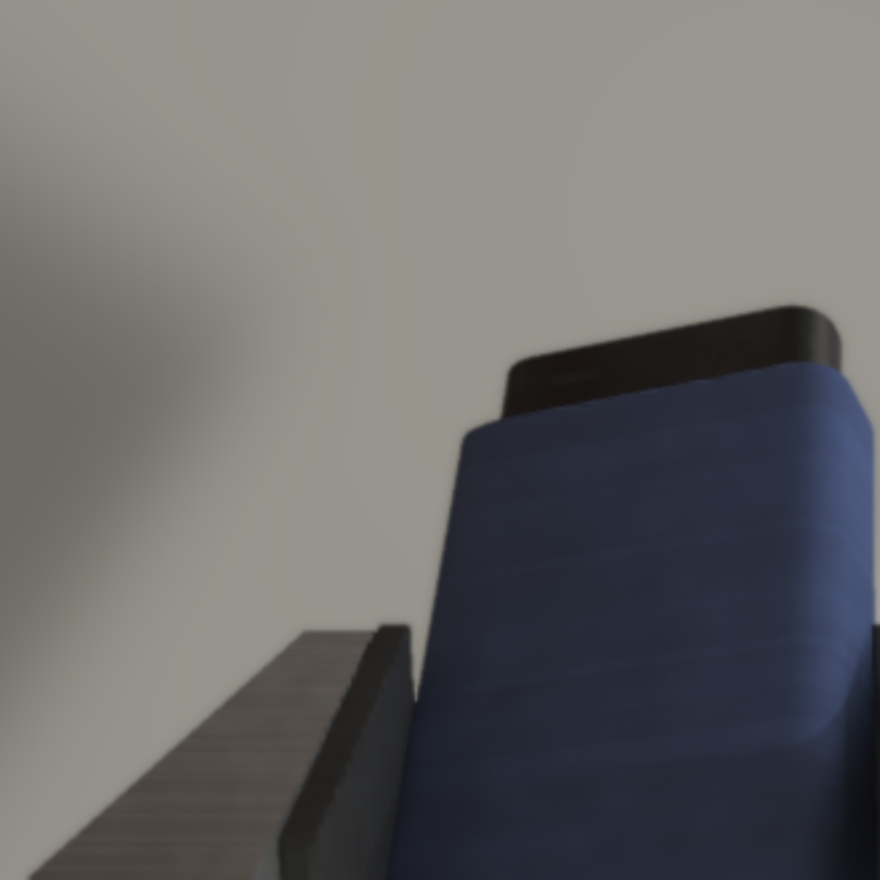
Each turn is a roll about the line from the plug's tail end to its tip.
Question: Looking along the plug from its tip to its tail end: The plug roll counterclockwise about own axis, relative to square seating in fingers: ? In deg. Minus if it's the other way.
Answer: -20

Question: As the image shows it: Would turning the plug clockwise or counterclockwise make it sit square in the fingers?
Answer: Clockwise

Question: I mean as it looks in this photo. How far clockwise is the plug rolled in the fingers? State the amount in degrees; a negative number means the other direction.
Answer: -20
